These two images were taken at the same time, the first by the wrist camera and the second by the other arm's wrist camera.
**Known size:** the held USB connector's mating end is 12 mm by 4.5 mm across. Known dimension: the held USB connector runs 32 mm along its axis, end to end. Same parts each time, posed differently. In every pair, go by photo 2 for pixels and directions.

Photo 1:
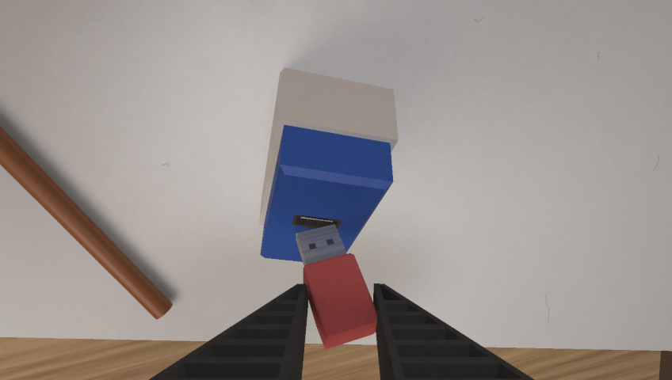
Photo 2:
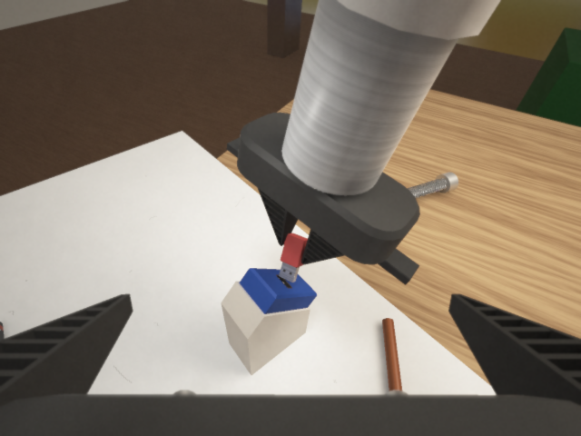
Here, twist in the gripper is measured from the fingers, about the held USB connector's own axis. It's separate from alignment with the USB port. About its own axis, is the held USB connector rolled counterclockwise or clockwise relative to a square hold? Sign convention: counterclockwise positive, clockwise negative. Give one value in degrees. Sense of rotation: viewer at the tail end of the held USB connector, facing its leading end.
-5
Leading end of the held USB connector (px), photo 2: x=287, y=278
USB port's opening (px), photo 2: x=284, y=281
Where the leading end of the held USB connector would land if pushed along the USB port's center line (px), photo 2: x=285, y=281
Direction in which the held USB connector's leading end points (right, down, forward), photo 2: [-0.25, 0.95, 0.18]

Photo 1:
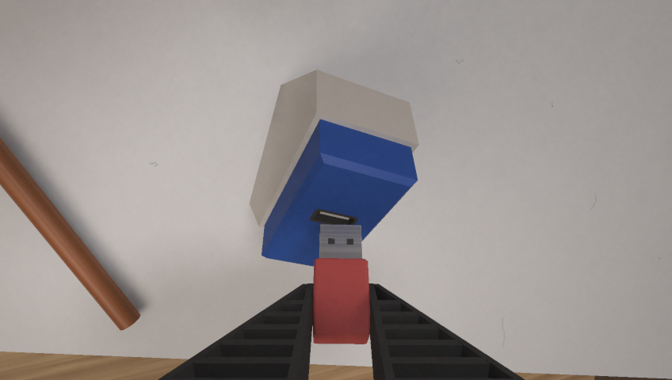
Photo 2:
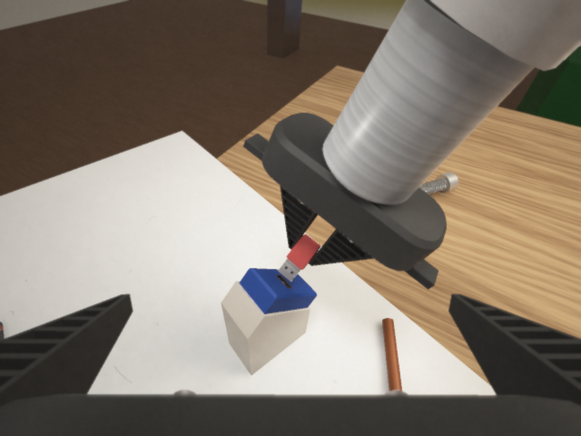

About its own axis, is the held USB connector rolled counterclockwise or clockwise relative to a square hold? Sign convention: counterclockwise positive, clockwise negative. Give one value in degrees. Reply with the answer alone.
-2

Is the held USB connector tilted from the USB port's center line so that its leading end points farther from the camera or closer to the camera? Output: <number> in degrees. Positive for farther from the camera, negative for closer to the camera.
-4
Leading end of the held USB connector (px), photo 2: x=284, y=275
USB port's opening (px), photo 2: x=284, y=281
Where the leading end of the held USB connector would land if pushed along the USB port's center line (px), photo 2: x=281, y=280
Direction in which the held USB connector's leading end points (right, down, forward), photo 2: [-0.60, 0.79, 0.15]

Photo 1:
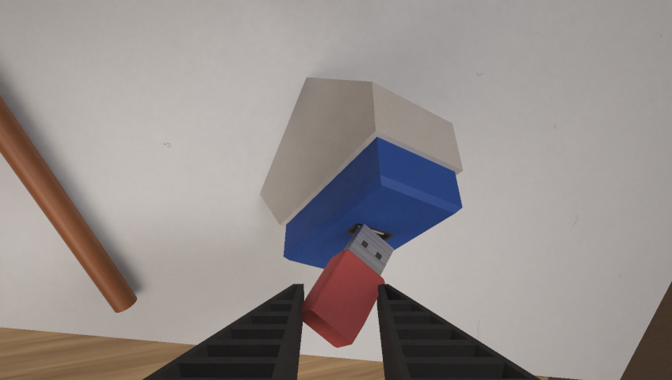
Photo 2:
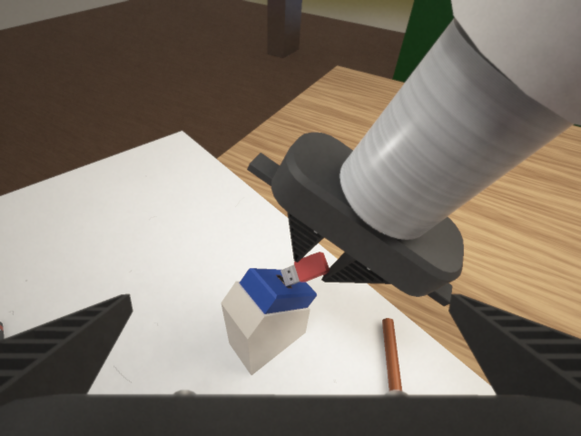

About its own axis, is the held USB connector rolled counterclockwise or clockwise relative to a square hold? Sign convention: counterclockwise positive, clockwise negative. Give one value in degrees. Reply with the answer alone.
-32

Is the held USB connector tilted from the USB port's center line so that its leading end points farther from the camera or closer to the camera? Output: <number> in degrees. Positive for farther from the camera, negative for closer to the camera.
6
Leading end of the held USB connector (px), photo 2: x=284, y=278
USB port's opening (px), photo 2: x=284, y=281
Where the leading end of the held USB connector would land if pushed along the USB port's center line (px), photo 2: x=282, y=281
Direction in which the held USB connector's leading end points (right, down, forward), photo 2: [-0.85, 0.41, 0.33]

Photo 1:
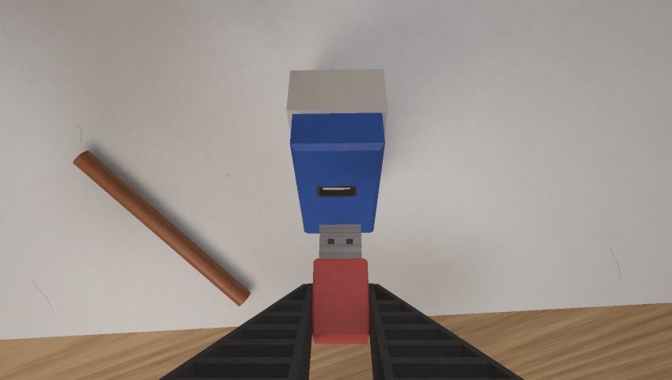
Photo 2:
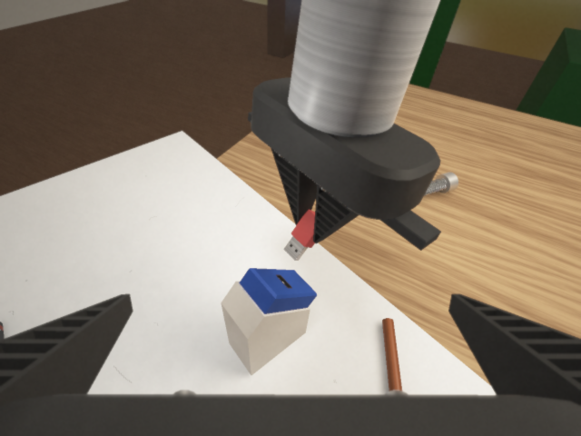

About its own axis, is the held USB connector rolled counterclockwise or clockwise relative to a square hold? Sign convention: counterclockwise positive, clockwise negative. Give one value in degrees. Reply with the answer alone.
0

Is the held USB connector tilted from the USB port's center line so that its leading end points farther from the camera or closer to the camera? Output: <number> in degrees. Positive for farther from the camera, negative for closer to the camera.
0
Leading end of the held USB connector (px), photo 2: x=290, y=255
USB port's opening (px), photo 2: x=284, y=281
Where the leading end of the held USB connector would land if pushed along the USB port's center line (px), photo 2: x=272, y=280
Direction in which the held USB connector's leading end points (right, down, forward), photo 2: [-0.56, 0.80, 0.22]

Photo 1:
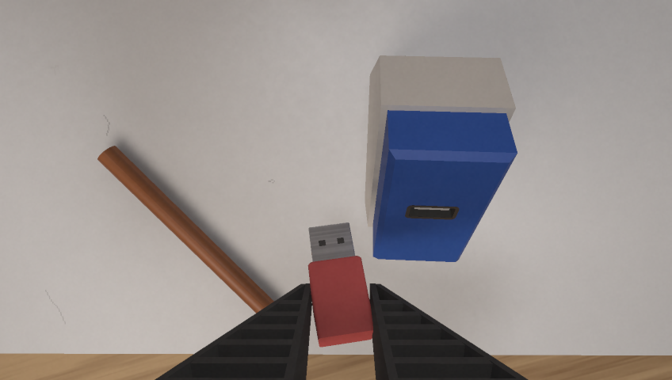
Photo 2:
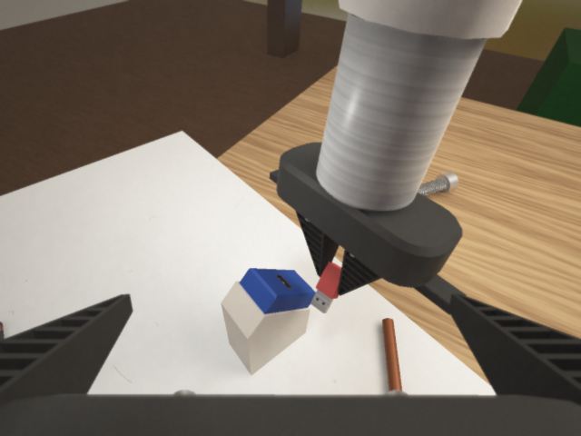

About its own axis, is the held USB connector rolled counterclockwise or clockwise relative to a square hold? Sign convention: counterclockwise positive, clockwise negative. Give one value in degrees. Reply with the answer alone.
0

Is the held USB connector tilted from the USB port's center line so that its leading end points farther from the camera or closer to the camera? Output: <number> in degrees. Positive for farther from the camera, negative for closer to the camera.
-5
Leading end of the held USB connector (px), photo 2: x=318, y=308
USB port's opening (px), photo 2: x=284, y=281
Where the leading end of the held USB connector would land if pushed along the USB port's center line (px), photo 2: x=317, y=309
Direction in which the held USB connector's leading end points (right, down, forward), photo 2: [-0.44, 0.89, 0.09]

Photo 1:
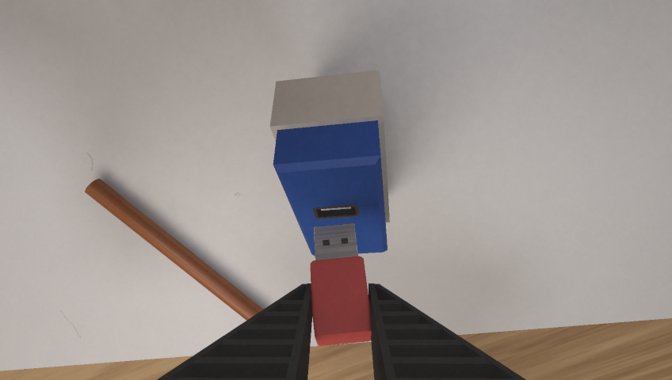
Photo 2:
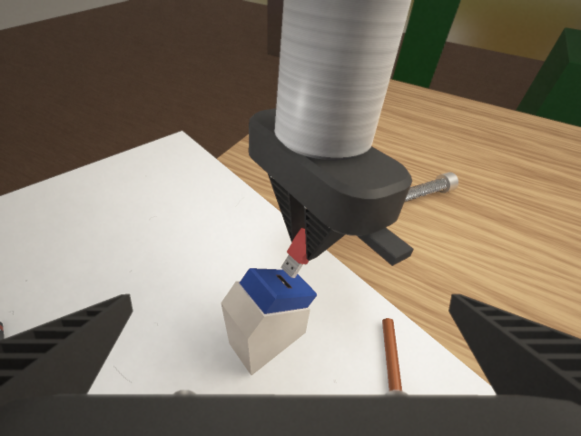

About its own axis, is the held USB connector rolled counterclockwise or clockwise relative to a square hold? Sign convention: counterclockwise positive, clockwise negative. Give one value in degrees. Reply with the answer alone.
3

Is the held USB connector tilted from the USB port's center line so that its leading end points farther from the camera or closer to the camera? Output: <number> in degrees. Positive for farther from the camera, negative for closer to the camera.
-2
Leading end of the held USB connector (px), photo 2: x=287, y=272
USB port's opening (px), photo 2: x=284, y=281
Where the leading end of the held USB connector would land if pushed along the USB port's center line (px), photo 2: x=281, y=281
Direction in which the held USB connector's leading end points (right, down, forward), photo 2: [-0.50, 0.85, 0.18]
